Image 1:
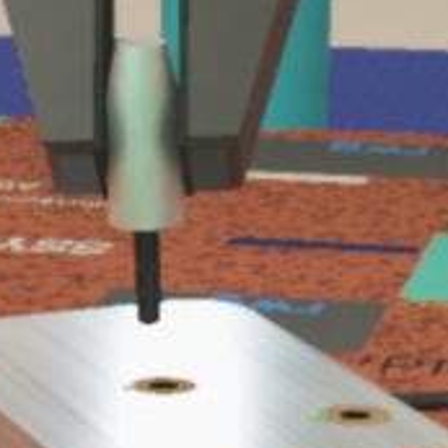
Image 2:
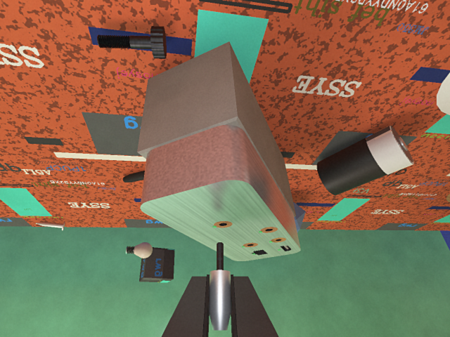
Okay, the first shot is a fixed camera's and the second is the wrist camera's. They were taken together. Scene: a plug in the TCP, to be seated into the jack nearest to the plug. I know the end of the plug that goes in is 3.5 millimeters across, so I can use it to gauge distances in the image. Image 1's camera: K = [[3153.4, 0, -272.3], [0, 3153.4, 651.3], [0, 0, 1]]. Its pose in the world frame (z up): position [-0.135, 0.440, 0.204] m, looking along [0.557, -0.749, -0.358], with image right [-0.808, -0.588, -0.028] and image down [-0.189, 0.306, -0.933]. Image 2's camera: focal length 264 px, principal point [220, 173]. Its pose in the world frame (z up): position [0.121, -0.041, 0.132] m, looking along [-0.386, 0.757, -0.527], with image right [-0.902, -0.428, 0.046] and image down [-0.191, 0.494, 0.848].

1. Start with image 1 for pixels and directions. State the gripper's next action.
Swing the plug's rear end 2.7° to the right, pivoting on its leading end. Move the plug 2.1 mm to the right and 1.2 mm away from the viewer. Then guide it straight in.
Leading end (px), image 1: [149, 323]
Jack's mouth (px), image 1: [163, 385]
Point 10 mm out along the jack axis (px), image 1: [164, 314]
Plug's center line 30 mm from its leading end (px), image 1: [142, 101]
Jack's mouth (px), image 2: [223, 224]
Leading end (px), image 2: [220, 242]
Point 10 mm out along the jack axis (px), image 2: [224, 243]
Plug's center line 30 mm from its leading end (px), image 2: [220, 310]
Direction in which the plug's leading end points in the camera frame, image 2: [0.00, -0.86, 0.51]
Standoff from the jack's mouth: 9.0 mm
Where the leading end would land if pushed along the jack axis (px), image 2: [219, 225]
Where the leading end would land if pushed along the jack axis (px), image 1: [147, 388]
